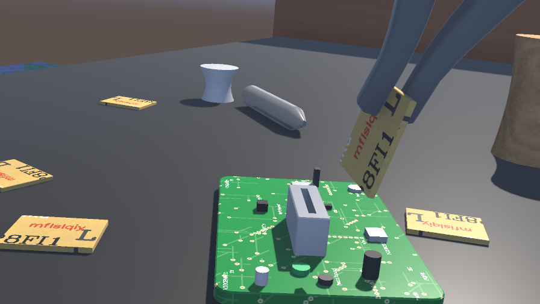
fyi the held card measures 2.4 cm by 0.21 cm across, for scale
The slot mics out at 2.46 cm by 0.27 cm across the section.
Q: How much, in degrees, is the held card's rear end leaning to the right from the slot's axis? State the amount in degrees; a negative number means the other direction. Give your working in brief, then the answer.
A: Bottom at [355, 180]
30 mm back along its center line: [392, 93]
If it were straight, that would be at [367, 87]
The difference has a component of 26.0 px to the right
At about 3.34 px/mm, that's 26.0 / 3.34 = 7.8 mm
Its rear end leans asin(7.8 / 30) = 15° that way, so its bottom points to the left
So: 15
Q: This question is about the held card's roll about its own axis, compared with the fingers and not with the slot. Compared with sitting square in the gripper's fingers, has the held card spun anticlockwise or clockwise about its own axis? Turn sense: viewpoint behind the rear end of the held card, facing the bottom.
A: anticlockwise
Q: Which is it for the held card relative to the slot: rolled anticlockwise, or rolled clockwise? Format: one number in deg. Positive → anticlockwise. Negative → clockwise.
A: 13
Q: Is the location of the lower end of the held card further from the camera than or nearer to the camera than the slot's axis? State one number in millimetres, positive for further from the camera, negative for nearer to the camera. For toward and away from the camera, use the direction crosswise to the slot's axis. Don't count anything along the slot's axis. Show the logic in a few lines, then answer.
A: Bottom at [355, 180], slot at [308, 200]
Gap along the axis ≈ 15.8 mm
Pushed straight in, it lands at [349, 225]
Its miss has a component of 20.3 px nearer to the camera
Scale that way ≈ 1.07 px/mm
Offset = 20.3 / 1.07 = 19.0 mm
So: -19.0
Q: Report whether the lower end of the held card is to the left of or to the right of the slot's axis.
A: right
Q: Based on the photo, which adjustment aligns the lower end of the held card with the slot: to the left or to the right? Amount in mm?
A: 15.1 mm left
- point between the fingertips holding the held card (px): [382, 114]
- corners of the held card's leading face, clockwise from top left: [338, 163], [344, 164], [373, 199], [367, 197]
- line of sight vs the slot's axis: 69°
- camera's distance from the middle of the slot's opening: 21.2 cm
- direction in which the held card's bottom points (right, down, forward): [-0.33, 0.89, 0.33]
